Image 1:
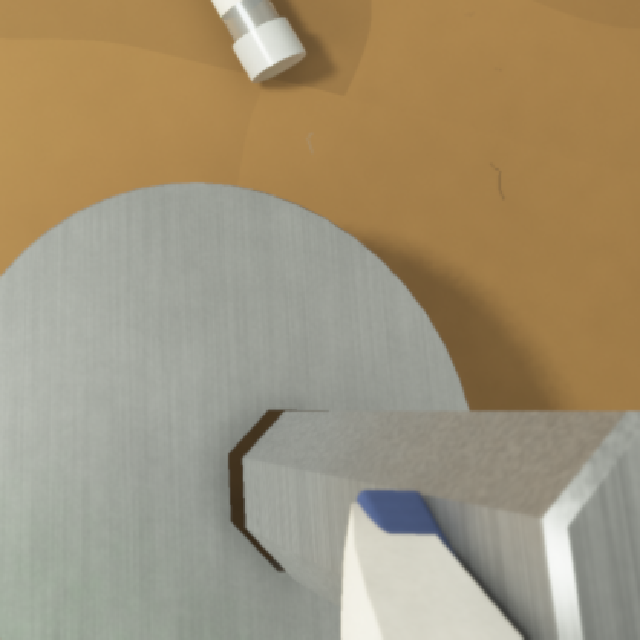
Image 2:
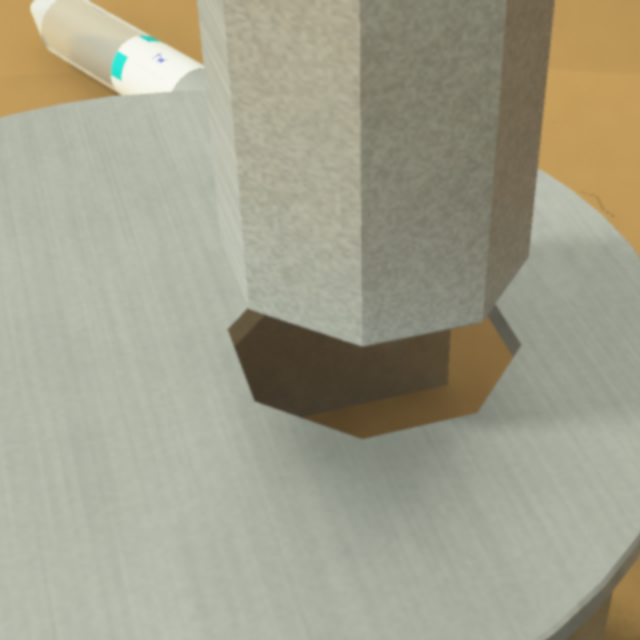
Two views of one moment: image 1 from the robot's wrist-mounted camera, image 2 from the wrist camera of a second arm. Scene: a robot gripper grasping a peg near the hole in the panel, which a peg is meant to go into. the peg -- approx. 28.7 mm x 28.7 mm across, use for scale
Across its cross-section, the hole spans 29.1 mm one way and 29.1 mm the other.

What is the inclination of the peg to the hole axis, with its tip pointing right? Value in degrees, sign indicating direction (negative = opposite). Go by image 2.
0
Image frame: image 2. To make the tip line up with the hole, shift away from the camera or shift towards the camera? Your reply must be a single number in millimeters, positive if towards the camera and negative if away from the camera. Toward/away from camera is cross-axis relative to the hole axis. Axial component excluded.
0
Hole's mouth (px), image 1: [304, 489]
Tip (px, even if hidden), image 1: [320, 493]
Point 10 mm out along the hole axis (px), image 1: [319, 493]
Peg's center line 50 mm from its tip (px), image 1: [435, 524]
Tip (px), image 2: [375, 257]
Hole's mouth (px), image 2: [375, 337]
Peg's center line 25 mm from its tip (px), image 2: [376, 26]
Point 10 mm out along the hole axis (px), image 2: [375, 261]
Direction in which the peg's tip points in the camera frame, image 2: [-0.07, 0.76, 0.64]
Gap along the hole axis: 10 mm
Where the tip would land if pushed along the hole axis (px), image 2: [375, 337]
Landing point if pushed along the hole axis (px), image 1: [304, 489]
